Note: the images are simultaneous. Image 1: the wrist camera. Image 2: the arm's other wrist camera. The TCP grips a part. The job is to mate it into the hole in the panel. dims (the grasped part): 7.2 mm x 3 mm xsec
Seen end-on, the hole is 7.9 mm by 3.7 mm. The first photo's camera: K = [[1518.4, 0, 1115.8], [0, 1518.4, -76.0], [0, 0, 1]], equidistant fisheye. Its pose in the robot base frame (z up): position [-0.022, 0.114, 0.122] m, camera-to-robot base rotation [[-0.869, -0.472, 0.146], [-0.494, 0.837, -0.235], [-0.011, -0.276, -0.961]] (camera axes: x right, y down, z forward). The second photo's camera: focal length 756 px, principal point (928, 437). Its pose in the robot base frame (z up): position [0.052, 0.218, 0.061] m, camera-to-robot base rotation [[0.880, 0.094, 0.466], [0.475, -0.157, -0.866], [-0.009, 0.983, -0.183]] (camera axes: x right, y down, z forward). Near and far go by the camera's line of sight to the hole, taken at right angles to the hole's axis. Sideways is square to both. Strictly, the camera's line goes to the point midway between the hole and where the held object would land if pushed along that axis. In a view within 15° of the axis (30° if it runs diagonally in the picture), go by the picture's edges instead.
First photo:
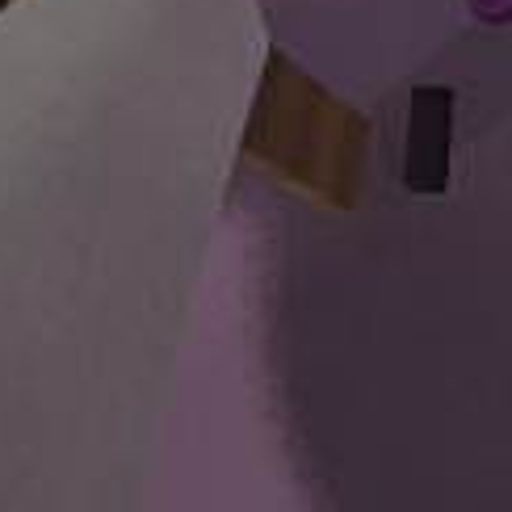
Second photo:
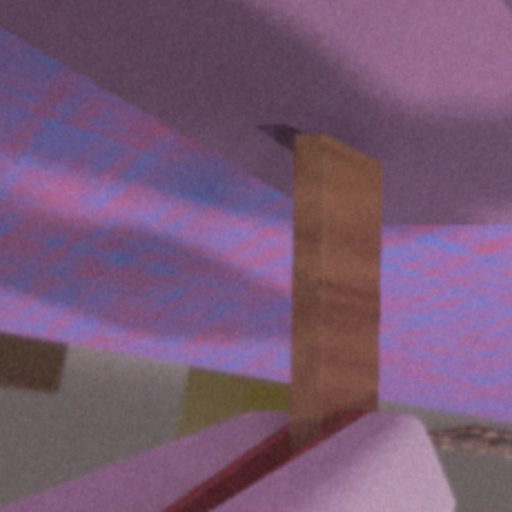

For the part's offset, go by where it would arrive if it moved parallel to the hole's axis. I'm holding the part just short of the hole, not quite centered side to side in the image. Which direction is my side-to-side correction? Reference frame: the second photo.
Leftward.

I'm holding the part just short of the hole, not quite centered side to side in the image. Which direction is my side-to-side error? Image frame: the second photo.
Rightward.

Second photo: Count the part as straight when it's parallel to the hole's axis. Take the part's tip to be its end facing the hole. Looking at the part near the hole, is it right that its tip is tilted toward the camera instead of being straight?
Yes

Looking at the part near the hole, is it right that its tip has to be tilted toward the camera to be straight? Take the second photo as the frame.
No

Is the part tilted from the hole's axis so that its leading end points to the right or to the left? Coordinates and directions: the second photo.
left

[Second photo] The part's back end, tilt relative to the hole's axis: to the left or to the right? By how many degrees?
right, 6.5 degrees

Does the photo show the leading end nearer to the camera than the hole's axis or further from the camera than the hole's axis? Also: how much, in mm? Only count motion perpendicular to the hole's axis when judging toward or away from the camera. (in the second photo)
nearer, 5.8 mm

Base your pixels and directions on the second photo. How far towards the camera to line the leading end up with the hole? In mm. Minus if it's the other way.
-5.8

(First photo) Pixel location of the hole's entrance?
(428, 138)

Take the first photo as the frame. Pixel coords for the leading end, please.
(347, 165)

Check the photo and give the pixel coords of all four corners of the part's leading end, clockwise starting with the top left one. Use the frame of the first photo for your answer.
(338, 118), (372, 120), (356, 214), (322, 211)

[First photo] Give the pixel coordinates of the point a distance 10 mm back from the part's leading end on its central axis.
(282, 121)

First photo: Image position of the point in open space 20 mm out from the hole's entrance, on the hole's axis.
(292, 90)

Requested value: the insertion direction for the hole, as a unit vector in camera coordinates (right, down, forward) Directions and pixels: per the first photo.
[0.01, 0.28, 0.96]

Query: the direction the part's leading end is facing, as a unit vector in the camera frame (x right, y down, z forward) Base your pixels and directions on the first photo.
[0.01, 0.43, 0.90]

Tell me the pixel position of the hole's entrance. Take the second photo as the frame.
(305, 148)

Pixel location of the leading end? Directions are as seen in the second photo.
(340, 150)

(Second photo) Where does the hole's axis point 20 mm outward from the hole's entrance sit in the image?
(272, 341)

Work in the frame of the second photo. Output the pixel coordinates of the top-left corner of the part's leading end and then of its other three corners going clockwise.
(293, 134), (326, 134), (384, 164), (354, 164)

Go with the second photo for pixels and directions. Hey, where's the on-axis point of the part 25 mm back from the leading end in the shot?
(336, 411)

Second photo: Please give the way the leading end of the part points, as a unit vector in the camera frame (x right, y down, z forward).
[0.01, -1.00, 0.01]

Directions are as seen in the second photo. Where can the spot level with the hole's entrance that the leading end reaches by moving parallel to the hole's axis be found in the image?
(343, 133)

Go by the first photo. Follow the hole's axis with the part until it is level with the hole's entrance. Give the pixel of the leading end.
(358, 169)

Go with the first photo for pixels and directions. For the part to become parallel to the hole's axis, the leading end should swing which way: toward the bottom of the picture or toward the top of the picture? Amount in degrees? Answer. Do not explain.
up, 9.5 degrees
